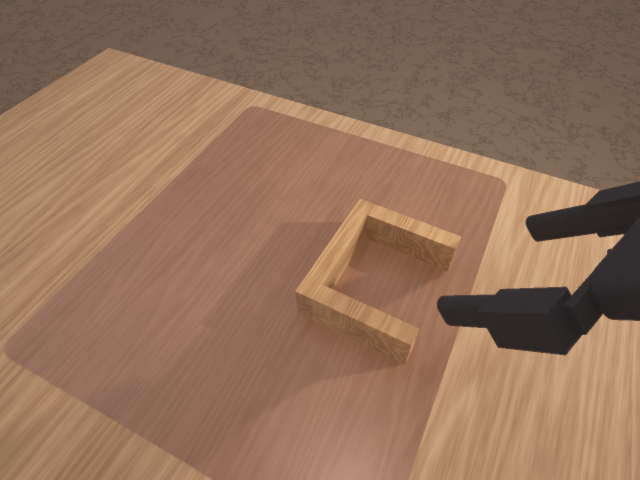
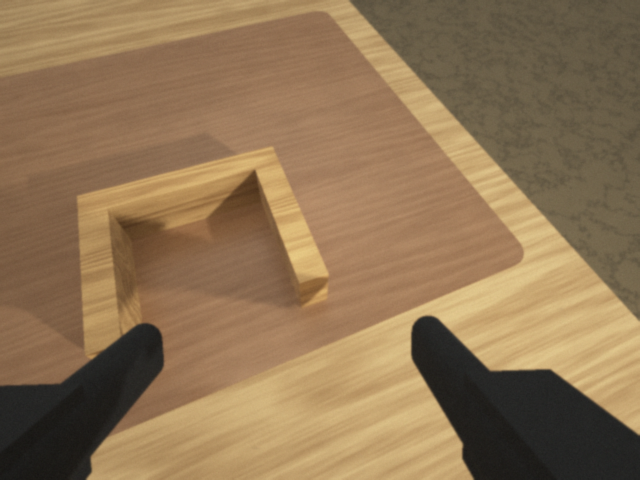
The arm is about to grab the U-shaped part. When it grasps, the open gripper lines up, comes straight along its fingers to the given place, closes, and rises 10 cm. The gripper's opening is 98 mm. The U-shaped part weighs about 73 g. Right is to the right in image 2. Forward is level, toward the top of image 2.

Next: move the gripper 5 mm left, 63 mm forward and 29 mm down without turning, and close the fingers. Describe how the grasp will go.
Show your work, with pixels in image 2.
Open fingertips: (197, 249) and (375, 245)
Their height above the table: 15 mm
Way in: clear.
The fingers overlap it by 30 mm from their tips.
Width at the pads: 22 mm
Once gripped, the pads press on it head-on.
Weight: about 73 g
Center of mass: (198, 231)
The pads can hold that.
Answer: It's held firmly, and lifts cleanly.

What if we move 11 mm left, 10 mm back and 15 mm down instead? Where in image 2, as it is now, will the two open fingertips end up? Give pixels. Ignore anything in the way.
(145, 384) and (380, 377)

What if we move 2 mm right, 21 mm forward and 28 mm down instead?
(198, 321) and (397, 316)

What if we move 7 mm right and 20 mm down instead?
(196, 362) and (417, 355)

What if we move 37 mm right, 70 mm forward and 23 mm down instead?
(274, 232) and (452, 228)
